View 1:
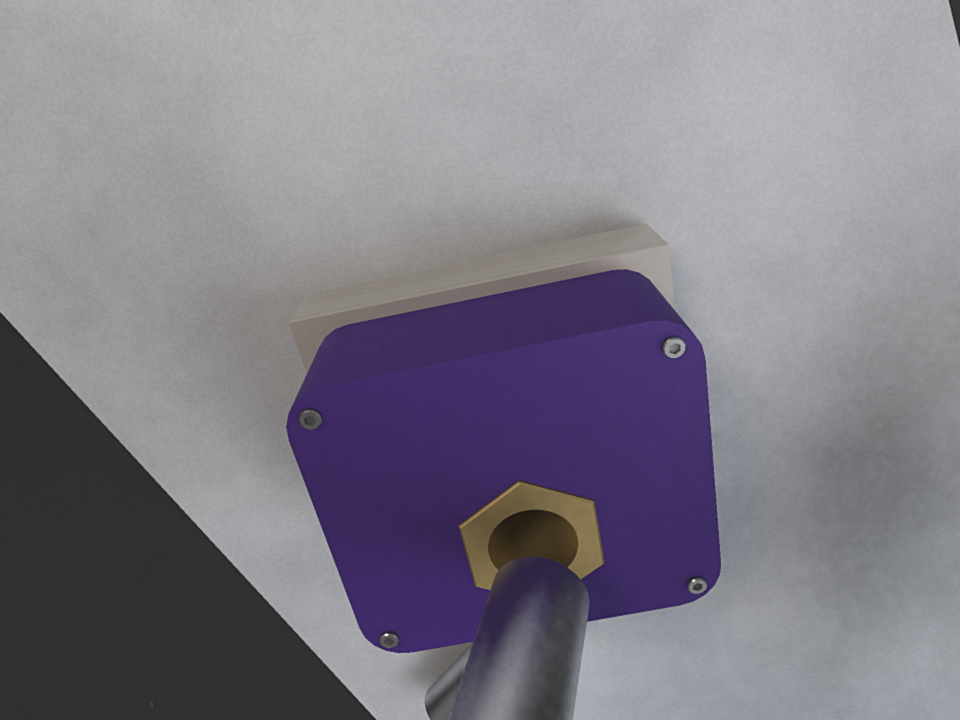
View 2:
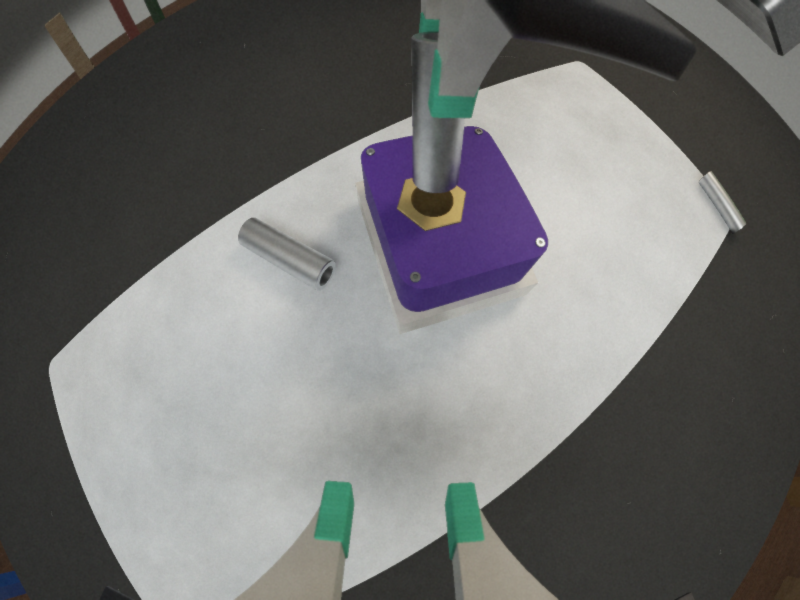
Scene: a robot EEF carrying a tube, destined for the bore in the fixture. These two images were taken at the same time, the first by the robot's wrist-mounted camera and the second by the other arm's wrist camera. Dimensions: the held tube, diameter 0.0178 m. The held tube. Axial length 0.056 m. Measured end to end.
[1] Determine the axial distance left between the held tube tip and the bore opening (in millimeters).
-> 13.5 mm

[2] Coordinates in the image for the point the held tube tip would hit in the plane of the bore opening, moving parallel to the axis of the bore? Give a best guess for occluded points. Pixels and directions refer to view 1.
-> (532, 546)

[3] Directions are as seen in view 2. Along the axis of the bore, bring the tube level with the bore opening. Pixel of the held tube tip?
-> (432, 198)

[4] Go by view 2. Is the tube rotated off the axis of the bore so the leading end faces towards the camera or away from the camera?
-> towards

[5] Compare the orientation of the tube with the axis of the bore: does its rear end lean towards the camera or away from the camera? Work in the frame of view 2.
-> away

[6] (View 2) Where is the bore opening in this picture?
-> (432, 199)

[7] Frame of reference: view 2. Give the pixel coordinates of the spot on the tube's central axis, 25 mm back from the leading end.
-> (438, 121)

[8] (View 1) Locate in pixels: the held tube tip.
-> (540, 596)

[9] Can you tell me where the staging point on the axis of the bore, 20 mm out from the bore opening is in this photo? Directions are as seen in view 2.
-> (437, 168)

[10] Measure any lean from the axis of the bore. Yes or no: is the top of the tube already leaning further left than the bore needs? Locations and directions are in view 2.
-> yes

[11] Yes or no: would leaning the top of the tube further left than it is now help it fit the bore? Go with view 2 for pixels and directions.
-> no

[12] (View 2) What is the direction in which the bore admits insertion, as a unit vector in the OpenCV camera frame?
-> [-0.01, 0.32, 0.95]

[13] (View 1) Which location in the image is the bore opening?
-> (533, 546)

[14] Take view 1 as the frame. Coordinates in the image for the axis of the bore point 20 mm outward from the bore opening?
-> (544, 623)

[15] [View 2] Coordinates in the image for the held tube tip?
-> (435, 179)
